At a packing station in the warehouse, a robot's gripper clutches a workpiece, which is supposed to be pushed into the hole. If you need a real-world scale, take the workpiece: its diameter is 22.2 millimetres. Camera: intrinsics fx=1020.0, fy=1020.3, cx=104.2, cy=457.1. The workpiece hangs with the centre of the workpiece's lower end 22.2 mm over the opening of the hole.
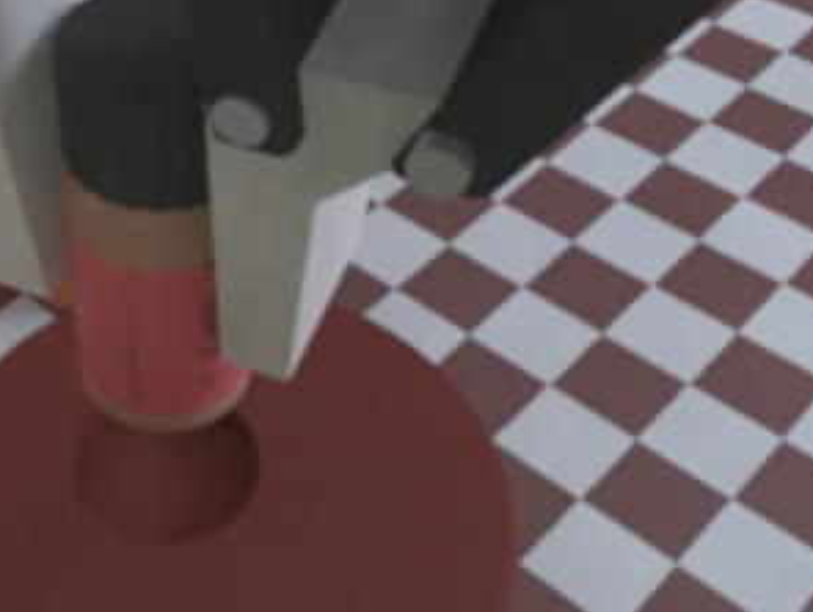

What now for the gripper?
It's lined up and straight, so push it straight in.
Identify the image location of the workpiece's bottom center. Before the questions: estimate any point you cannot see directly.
x=165, y=373
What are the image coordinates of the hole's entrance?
x=164, y=461
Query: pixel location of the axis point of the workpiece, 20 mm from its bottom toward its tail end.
x=164, y=265
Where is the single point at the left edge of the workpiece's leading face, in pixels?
x=97, y=374
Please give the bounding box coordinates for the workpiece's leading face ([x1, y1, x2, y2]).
[97, 323, 233, 428]
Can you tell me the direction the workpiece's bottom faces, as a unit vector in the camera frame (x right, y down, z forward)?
[0.05, 0.57, 0.82]
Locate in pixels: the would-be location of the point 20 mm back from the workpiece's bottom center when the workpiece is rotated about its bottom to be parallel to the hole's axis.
x=164, y=265
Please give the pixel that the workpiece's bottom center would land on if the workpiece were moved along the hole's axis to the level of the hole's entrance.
x=166, y=467
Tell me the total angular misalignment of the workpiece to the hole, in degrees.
0
